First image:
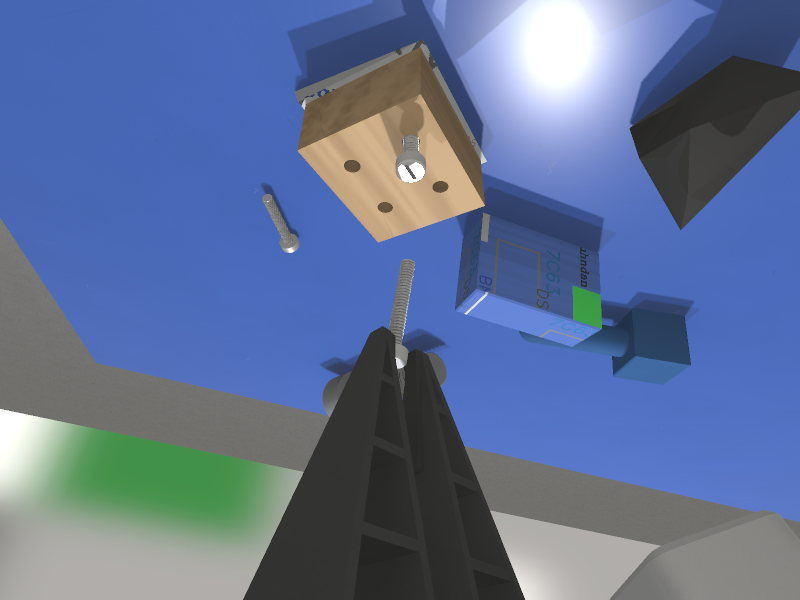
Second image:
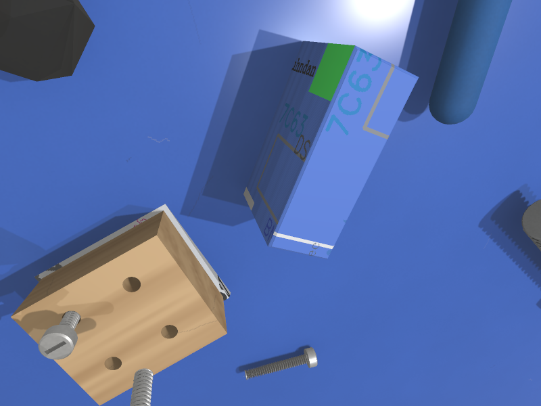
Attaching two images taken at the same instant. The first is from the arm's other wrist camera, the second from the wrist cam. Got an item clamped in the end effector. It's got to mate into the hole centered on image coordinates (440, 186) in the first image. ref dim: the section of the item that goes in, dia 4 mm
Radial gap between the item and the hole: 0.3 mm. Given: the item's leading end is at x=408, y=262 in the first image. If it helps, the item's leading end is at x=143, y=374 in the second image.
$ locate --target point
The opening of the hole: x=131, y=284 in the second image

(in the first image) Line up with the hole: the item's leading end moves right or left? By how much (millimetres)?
Right, 9 mm
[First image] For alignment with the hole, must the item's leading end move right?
Yes
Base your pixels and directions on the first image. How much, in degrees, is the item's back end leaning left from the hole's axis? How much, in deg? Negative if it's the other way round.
8
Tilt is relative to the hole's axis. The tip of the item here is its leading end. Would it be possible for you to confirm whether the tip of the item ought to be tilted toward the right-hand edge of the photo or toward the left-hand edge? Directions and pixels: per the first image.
It ought to be tilted toward the left-hand edge.
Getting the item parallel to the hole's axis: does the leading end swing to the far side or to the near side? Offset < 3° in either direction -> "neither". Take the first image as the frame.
neither
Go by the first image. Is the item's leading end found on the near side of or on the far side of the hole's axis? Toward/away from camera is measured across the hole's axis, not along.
Far side
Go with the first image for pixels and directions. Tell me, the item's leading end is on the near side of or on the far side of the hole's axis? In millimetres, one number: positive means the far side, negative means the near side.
5
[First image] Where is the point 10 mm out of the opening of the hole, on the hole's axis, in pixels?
x=441, y=212
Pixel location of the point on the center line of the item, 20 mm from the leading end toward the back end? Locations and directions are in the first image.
x=397, y=326
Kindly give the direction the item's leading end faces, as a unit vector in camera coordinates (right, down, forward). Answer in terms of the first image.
[0.15, -0.84, 0.53]
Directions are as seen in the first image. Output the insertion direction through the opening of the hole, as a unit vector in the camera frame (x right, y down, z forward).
[0.02, -0.83, 0.56]
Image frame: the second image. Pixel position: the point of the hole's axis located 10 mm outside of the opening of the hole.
x=124, y=305
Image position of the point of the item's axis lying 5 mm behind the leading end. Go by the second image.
x=141, y=395
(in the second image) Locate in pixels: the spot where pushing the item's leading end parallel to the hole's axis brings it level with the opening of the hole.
x=155, y=311
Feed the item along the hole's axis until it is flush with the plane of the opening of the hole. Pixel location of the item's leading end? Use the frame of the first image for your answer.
x=408, y=200
